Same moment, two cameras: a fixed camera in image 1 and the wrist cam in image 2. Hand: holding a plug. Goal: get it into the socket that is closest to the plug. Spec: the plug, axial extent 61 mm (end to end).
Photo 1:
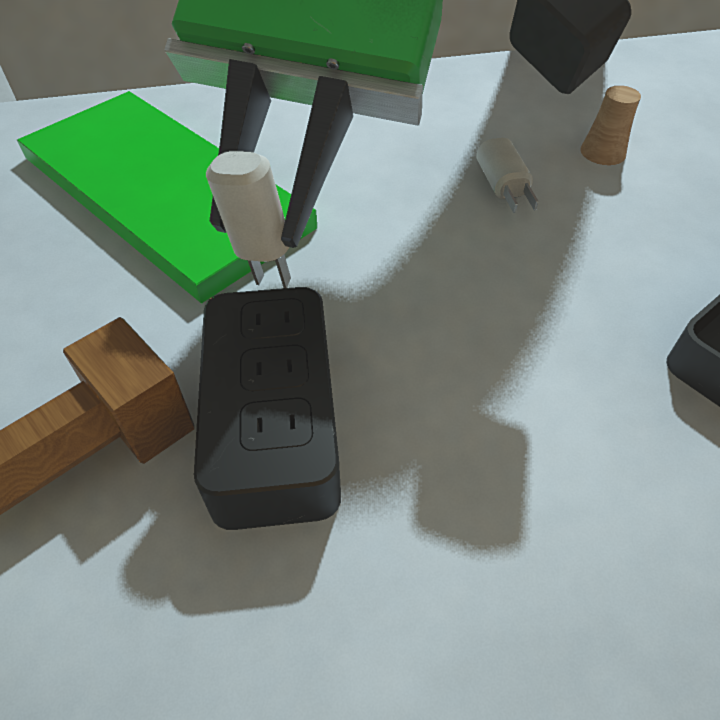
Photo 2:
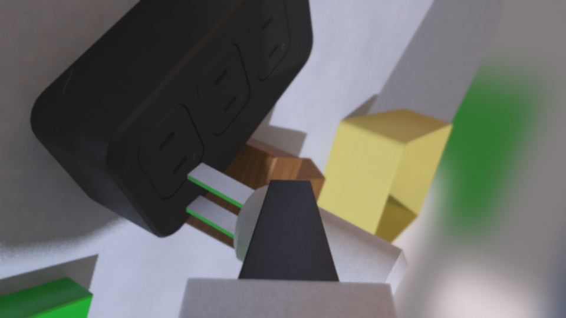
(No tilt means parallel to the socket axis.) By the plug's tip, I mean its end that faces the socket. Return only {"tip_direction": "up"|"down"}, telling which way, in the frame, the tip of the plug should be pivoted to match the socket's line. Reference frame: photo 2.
{"tip_direction": "down"}

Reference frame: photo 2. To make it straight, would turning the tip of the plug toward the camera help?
No

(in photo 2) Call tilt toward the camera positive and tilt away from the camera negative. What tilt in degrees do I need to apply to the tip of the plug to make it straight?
-6°

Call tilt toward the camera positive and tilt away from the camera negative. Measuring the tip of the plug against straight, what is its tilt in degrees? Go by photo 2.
+6°

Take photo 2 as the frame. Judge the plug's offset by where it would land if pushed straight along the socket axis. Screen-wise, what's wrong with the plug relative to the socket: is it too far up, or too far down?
It's too far down on the screen.

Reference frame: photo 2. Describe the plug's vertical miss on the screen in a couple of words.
Too far down

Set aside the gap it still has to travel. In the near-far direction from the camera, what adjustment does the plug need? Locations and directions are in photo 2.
Move it farther from the camera.

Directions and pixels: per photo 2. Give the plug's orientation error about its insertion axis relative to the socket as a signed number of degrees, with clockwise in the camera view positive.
21°
